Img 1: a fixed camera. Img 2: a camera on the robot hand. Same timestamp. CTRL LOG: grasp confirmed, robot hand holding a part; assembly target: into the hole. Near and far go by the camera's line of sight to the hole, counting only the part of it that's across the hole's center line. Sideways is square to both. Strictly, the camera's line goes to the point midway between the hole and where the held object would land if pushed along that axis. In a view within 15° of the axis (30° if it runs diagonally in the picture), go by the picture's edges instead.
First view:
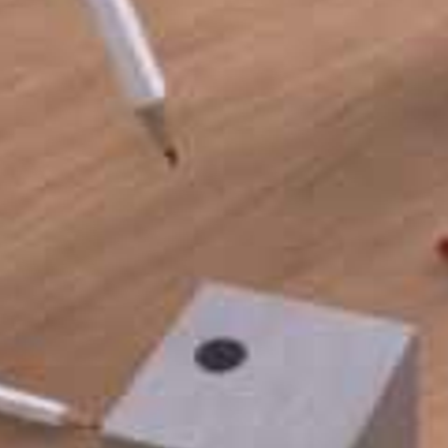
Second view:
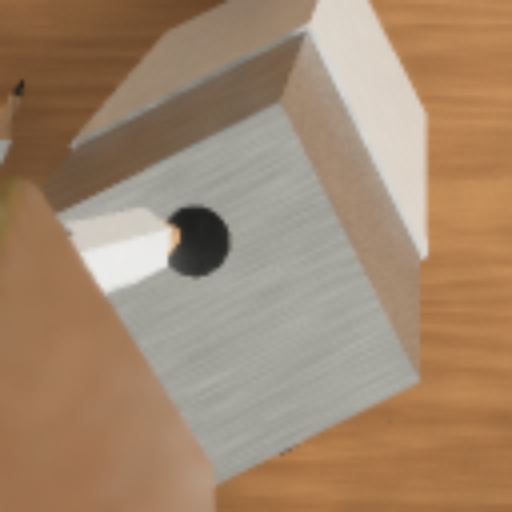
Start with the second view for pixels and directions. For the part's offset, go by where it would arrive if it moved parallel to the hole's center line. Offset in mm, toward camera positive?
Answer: 16.9 mm
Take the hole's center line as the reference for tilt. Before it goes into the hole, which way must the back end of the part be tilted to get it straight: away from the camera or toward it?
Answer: The back end must be tilted 10° away from the camera.
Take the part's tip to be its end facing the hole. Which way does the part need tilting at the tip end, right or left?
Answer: Left
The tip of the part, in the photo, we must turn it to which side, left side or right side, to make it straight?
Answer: left
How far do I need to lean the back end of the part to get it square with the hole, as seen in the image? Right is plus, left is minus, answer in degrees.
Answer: 14°
